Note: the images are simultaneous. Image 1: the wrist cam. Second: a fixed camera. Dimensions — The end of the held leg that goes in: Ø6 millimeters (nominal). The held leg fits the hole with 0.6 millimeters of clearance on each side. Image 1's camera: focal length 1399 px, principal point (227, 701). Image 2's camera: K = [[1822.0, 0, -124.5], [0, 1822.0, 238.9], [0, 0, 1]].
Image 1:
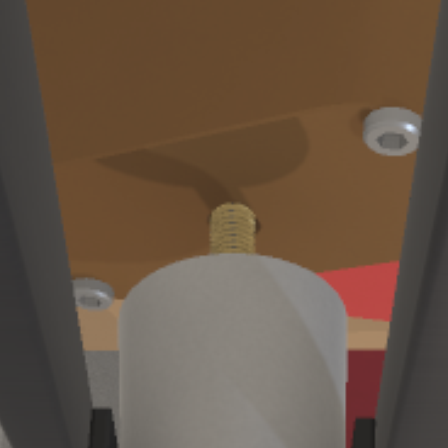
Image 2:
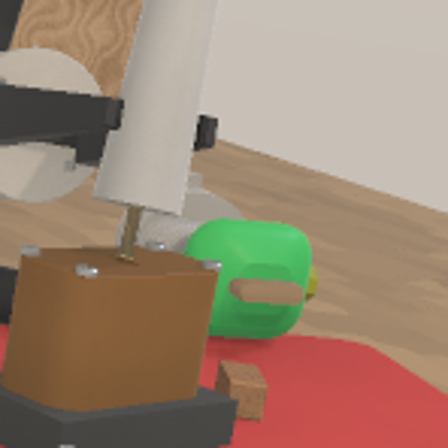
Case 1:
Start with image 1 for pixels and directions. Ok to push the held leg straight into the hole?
Not yet. Swing the held leg's back end 5.9 degrees left and 10.7 degrees farther from the camera, pivoting on its tip. Move the held leg 3 mm farther from the camera. Then push it straight in.

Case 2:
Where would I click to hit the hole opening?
(233, 224)

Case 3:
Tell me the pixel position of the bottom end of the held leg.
(232, 216)

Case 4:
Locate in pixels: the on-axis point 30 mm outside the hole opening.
(207, 434)

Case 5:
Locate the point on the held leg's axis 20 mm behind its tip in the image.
(232, 345)

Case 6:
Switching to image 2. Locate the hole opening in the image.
(127, 262)

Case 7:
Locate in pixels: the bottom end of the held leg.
(124, 257)

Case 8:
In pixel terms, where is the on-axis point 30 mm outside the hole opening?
(143, 172)

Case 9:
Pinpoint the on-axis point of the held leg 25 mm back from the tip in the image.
(141, 183)

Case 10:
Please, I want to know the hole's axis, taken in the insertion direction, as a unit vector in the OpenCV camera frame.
[-0.14, 0.97, 0.20]

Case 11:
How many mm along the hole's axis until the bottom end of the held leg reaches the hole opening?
1 mm

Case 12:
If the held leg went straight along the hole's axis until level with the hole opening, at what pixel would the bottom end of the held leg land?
(124, 259)

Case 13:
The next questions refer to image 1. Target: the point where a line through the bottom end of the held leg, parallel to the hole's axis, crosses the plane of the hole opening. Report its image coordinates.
(233, 211)

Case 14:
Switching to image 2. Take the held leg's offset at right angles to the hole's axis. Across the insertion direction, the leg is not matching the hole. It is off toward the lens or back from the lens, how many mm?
Back from the lens, 3 mm.

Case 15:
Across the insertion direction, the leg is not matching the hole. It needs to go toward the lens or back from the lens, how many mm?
Toward the lens, 3 mm.
